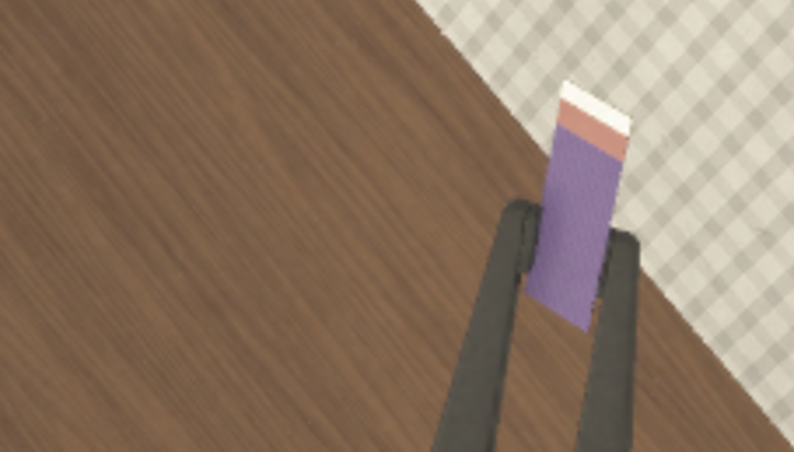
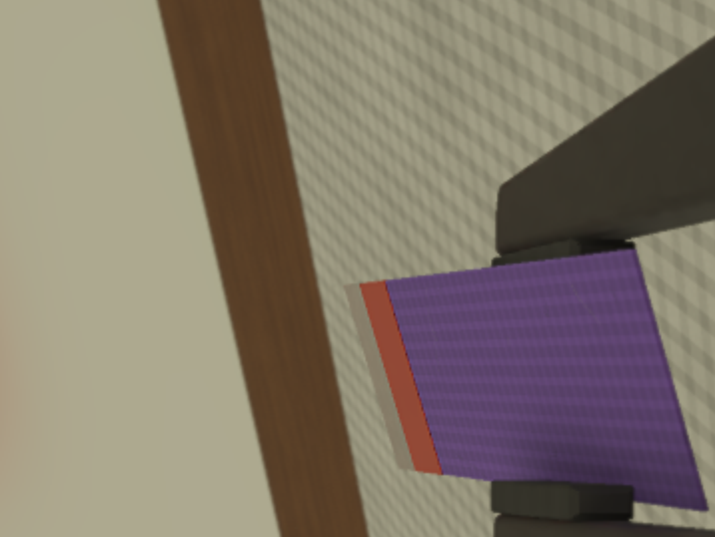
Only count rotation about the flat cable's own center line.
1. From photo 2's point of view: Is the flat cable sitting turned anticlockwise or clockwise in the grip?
Anticlockwise
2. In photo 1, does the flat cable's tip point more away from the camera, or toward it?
Toward
